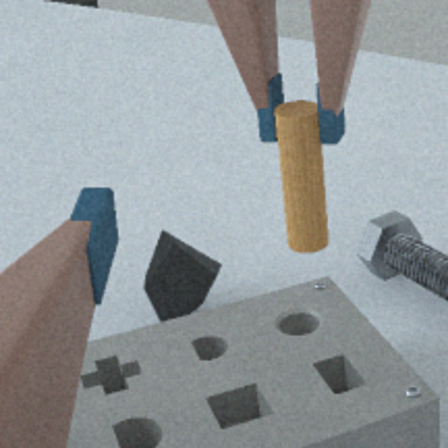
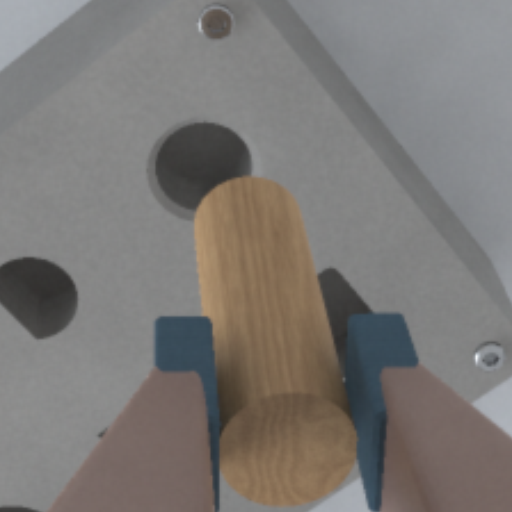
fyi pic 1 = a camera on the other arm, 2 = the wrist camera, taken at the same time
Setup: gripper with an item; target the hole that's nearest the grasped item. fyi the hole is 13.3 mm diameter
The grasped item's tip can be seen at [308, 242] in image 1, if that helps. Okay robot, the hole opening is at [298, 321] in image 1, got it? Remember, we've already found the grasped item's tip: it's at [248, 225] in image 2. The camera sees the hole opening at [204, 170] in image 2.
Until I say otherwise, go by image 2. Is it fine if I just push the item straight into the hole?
Not yet. Swing the item's tail end 3° towards the camera, pivoting on its tip. Shift the item 4.7 mm left and 3.8 mm away from the camera. Then push it straight in.
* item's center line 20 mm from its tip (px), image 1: [303, 185]
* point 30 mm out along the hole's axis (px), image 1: [290, 240]
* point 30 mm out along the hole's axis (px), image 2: [213, 269]
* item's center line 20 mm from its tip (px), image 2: [263, 312]
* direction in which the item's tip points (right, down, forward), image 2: [-0.10, -0.48, 0.87]
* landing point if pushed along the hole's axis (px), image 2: [235, 141]
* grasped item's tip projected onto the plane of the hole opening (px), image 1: [314, 315]
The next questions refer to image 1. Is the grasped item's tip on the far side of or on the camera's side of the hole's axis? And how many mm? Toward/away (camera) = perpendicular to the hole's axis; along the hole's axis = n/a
2.8 mm to the far side
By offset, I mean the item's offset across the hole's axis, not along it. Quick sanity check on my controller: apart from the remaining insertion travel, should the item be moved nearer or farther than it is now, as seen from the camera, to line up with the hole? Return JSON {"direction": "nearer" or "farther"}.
{"direction": "nearer"}
